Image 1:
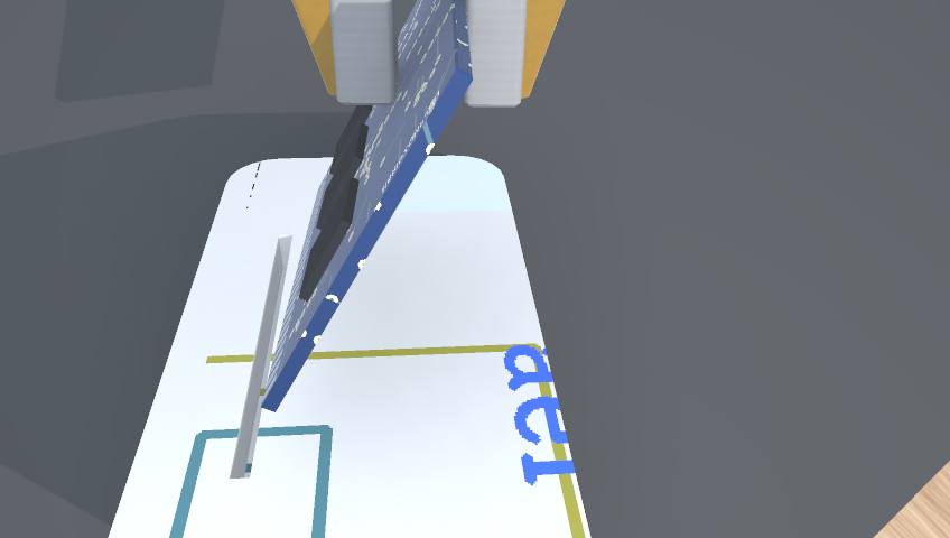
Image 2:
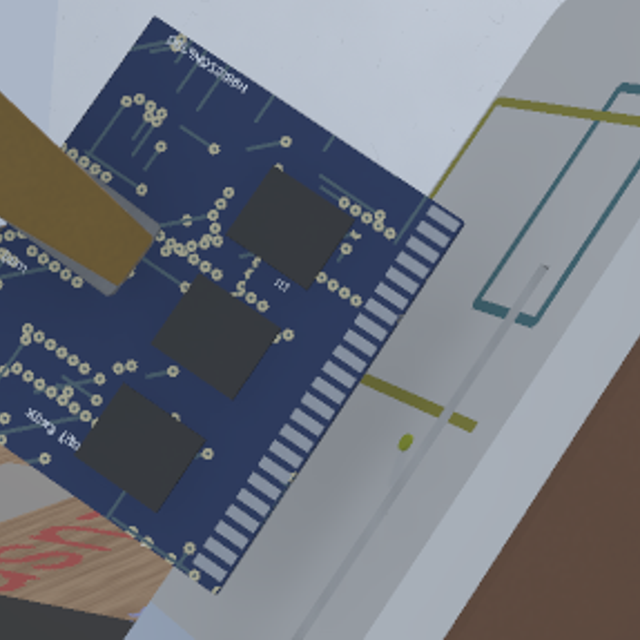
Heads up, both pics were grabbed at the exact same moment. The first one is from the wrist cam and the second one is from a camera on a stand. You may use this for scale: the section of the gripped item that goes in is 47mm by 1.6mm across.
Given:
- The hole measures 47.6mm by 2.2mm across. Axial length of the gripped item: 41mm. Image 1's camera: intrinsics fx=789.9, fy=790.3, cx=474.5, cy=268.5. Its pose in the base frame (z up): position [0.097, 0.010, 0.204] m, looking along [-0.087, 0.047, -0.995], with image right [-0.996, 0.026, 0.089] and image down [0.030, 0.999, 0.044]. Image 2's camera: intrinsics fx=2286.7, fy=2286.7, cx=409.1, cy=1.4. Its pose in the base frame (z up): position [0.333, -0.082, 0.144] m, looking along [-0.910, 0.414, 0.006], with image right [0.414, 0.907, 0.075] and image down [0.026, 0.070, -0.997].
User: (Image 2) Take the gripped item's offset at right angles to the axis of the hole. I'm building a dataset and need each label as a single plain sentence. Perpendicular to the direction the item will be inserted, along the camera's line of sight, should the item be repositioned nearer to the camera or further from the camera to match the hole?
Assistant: It should be repositioned nearer to the camera.
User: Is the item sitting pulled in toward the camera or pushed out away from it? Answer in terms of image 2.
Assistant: Pushed out away from the camera, 5 mm.
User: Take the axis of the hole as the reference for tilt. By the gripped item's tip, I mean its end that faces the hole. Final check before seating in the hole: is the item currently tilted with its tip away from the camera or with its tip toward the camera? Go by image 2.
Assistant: It is tilted with its tip 29° toward the camera.
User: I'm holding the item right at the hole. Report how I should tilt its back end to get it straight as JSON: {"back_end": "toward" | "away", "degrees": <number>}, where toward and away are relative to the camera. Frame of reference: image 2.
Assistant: {"back_end": "toward", "degrees": 29}
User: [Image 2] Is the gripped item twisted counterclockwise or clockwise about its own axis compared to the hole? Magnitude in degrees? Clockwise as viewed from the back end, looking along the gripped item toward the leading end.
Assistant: 3° clockwise
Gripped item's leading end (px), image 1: (300, 280)
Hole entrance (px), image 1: (266, 334)
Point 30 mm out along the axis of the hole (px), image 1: (232, 126)
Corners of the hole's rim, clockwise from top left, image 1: (278, 235), (292, 235), (249, 477), (229, 478)
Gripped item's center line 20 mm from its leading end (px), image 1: (368, 155)
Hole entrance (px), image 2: (422, 450)
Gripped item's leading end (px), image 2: (343, 406)
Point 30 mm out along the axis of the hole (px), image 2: (209, 291)
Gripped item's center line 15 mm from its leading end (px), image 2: (227, 327)
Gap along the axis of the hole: 8 mm
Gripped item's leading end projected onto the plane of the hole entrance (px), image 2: (398, 447)
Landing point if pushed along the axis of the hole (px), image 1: (306, 329)
